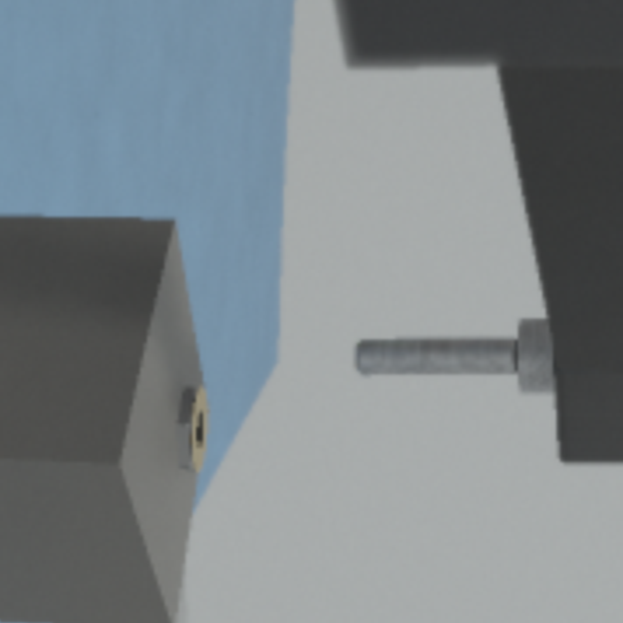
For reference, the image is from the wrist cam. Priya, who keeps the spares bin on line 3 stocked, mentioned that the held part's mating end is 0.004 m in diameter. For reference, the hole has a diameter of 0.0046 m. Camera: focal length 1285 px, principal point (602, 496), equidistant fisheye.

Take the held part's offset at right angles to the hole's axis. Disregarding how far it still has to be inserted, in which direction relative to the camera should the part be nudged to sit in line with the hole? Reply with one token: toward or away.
away
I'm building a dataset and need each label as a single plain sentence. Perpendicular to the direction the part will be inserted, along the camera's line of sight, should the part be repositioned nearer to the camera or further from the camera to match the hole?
It should be repositioned further from the camera.
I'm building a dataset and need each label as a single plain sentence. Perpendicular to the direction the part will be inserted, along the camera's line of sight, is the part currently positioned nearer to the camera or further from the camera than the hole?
It is positioned nearer to the camera.
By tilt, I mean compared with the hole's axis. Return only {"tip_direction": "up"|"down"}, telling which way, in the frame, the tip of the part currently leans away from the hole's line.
{"tip_direction": "down"}
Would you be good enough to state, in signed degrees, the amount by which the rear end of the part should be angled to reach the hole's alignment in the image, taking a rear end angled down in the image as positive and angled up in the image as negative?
+3°
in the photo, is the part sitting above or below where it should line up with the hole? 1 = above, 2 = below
1
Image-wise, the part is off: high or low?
High
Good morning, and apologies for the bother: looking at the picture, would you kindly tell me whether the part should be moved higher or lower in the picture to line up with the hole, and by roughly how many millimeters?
Lower, by 8.9 mm
